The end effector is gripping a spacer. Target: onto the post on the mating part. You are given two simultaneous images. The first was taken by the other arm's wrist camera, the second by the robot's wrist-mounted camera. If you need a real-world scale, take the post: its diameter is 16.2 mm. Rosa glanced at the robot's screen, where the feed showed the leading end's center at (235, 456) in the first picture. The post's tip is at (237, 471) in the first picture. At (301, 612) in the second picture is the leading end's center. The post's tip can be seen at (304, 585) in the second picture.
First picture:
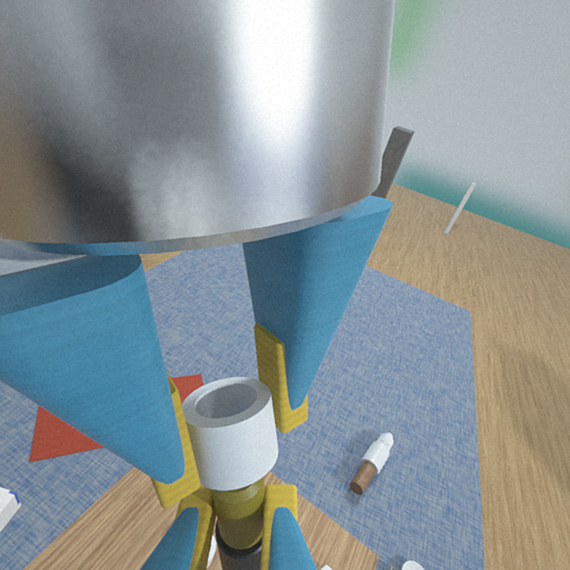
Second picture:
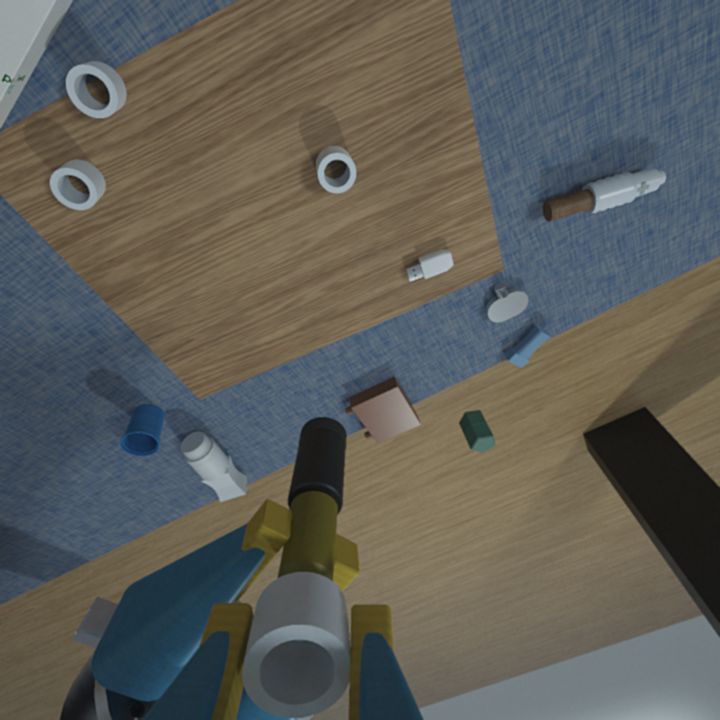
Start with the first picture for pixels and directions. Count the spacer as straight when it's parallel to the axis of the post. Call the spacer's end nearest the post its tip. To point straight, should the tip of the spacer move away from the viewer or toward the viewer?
away
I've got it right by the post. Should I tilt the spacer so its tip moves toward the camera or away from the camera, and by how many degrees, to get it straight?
Tip away from the camera, 18°
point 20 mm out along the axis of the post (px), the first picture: (231, 428)
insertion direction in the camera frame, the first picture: [0.00, 0.87, 0.50]
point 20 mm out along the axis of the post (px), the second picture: (295, 660)
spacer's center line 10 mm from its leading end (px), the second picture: (299, 642)
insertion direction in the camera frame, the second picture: [0.00, -0.46, 0.89]
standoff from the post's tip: 7.7 mm
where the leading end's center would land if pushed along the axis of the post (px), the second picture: (304, 586)
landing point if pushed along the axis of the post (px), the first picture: (237, 472)
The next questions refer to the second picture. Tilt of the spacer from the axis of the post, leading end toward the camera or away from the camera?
away
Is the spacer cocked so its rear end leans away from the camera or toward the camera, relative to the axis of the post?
toward
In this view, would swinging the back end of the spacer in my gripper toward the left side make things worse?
No
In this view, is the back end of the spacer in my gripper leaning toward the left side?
No
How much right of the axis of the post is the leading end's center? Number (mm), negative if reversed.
0.1
